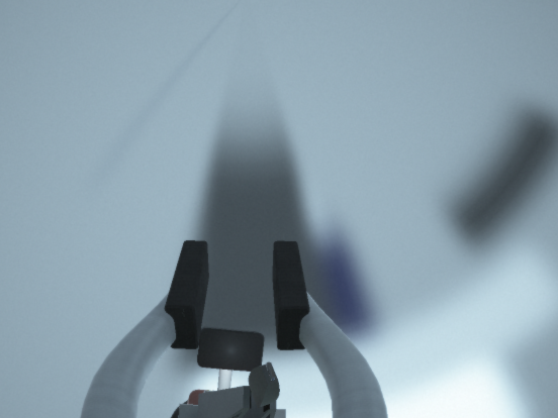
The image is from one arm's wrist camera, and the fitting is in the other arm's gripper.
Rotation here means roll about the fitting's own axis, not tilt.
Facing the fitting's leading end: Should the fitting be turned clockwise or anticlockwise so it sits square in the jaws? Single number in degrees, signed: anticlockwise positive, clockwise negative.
-21.4
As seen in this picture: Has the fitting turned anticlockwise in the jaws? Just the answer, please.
yes
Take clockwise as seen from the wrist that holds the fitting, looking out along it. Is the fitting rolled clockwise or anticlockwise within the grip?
clockwise
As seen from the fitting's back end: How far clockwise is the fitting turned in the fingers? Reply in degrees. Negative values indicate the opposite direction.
21.4
